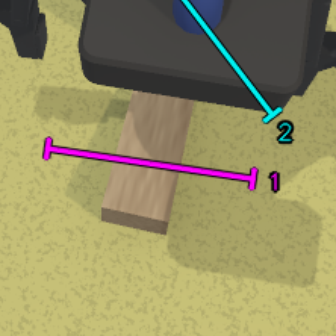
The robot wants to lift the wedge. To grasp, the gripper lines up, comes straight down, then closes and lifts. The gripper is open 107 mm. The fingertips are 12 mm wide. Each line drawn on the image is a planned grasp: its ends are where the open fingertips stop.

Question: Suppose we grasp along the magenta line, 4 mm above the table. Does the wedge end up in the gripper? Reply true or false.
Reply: true
